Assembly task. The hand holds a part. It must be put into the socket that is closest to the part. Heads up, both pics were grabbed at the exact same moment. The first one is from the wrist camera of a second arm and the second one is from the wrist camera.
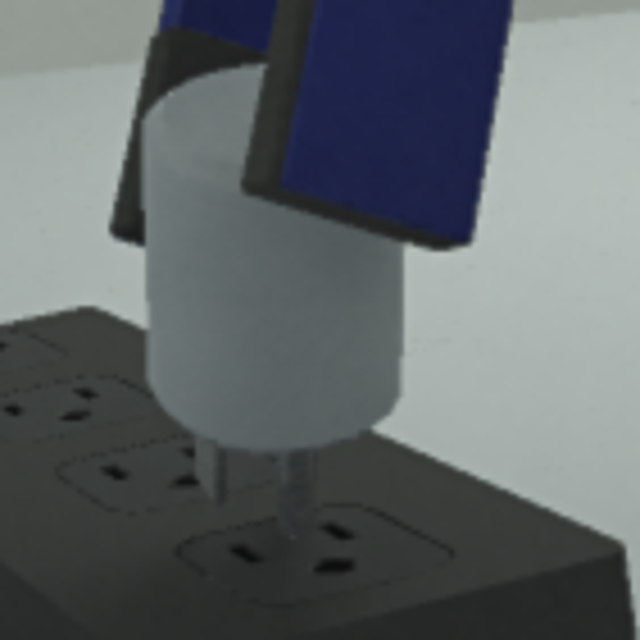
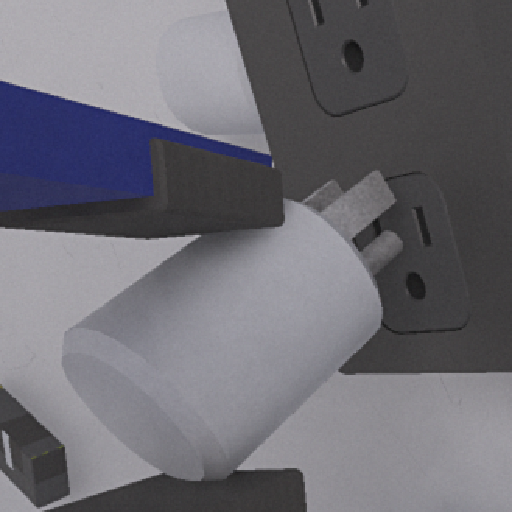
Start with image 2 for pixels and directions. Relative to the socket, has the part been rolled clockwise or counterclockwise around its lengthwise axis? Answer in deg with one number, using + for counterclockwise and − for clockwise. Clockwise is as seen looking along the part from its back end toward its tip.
-1
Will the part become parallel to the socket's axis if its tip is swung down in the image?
Yes
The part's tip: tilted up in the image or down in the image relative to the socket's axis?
Up
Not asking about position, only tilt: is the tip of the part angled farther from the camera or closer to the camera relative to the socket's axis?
Closer
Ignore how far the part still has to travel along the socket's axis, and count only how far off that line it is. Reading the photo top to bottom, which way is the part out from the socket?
Toward the top
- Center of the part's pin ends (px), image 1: (274, 503)
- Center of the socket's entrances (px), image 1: (311, 552)
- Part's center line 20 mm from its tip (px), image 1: (273, 369)
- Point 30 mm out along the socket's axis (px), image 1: (277, 313)
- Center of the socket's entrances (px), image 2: (406, 257)
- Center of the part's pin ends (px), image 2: (378, 213)
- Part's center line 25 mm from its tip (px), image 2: (283, 293)
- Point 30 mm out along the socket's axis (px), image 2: (272, 301)
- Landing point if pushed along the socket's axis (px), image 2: (393, 209)
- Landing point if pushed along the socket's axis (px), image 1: (278, 532)
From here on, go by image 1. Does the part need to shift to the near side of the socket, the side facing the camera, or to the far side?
near
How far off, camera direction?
8.6 mm too far from the camera.
